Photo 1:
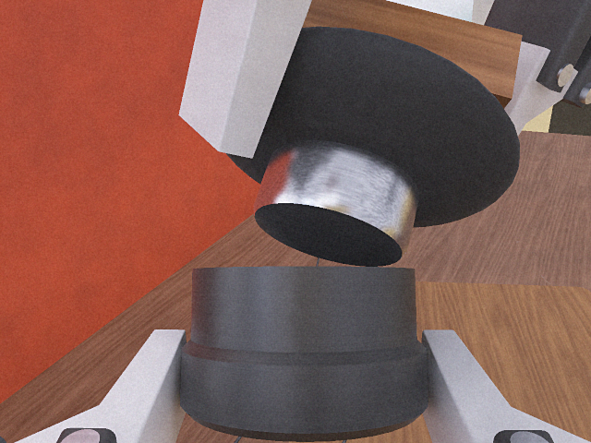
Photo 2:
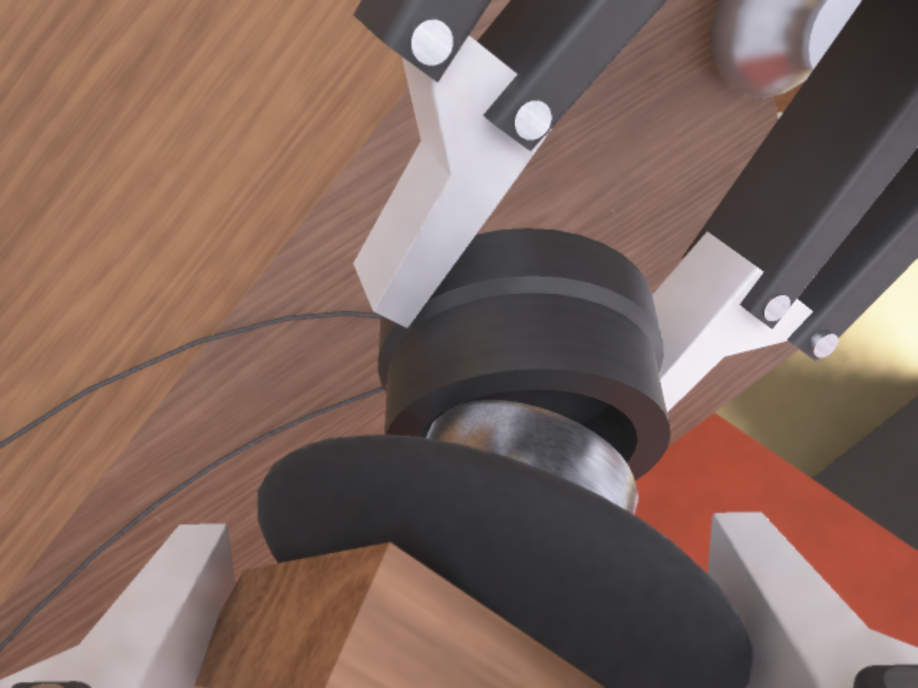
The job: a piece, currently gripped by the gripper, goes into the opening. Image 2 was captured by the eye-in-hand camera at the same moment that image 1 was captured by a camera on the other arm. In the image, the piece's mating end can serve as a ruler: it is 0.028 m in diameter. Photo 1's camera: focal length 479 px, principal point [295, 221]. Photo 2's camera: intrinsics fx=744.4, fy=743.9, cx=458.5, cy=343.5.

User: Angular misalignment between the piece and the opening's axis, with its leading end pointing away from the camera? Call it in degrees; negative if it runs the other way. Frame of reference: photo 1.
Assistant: -14
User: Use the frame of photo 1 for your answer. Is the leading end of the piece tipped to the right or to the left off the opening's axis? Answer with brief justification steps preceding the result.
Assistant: Leading end at [326, 238]
30 mm back along its center line: [366, 99]
If it were straight, that would be at [325, 75]
The difference has a component of 43.3 px to the right
At about 5.28 px/mm, that's 43.3 / 5.28 = 8.2 mm
Its tail end leans asin(8.2 / 30) = 16° that way, so its leading end points to the left
Answer: Left
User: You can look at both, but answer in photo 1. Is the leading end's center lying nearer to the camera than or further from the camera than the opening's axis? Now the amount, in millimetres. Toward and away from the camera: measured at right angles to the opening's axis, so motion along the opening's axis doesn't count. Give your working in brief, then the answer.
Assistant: Photo 1: leading end at [326, 238], opening at [303, 269]
Photo 2: leading end at [532, 463], opening at [525, 450]
Let g be the gap along the axis, d the offset away from photo 1's camera, and s the offset to the right in photo 1
s ≈ 4.2 mm
In photo 1 it looks 5.5 mm out along the axis: 1.0 g - 0.02 d = 5.5
In photo 2 it looks 0.7 mm across the axis (right is positive): -0.75 d - 0.67 s = 0.7
Solving: g = 5.4 mm, d = -4.7 mm
Answer: Nearer, 4.7 mm
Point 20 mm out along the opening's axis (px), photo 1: [303, 163]
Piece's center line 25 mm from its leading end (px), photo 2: [466, 651]
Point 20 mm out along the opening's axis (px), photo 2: [536, 591]
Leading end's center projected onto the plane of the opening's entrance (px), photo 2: [529, 427]
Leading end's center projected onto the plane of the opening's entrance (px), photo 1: [326, 268]
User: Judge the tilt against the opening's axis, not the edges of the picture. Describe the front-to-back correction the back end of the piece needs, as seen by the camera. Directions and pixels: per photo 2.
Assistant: Leaning away from the camera
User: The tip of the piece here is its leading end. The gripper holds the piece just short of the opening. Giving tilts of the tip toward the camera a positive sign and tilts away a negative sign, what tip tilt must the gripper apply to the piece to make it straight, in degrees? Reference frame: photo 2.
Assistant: +3°
